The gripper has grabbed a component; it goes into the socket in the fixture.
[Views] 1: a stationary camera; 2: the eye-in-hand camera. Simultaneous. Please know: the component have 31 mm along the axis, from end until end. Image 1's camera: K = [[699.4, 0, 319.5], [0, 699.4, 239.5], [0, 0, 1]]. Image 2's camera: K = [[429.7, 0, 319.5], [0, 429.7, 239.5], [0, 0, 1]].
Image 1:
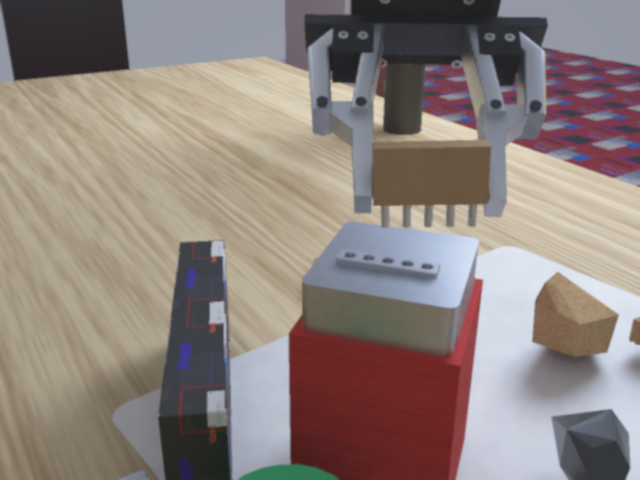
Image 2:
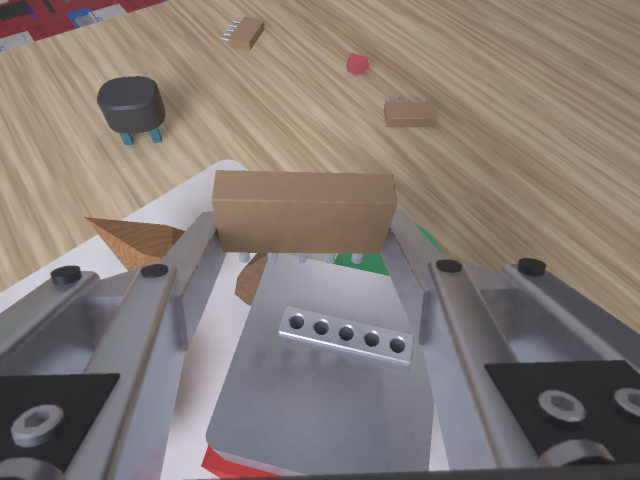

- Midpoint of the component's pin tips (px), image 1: (428, 225)
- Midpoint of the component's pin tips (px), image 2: (301, 258)
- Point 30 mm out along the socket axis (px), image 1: (391, 190)
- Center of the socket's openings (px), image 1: (387, 260)
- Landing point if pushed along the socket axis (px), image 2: (302, 293)
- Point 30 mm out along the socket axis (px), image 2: (355, 287)
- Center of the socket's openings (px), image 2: (346, 333)

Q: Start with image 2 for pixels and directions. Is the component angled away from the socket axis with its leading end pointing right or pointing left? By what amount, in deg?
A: Left, 3°

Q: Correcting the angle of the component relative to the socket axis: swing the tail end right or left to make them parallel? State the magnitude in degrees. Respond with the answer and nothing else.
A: Left, 3°
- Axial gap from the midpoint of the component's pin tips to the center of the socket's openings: 22 mm
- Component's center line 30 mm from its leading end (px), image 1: (430, 148)
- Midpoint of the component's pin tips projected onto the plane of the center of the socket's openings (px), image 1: (424, 277)

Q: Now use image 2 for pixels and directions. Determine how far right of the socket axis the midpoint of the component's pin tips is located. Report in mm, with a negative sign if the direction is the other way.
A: -15

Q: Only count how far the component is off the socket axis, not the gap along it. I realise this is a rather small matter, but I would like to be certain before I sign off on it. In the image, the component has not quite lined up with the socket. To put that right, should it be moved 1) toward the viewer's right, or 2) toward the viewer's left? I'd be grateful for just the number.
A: 1
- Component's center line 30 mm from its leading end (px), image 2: (305, 190)

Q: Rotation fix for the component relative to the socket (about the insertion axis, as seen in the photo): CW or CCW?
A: CW

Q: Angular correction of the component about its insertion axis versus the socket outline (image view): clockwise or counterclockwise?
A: clockwise

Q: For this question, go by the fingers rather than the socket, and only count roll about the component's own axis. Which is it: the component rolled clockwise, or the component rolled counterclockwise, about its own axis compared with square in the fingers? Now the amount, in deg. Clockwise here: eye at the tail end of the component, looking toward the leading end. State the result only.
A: 0°

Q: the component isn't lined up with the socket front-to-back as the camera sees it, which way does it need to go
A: forward, toward the camera

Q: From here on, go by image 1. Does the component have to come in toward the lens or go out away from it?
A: out
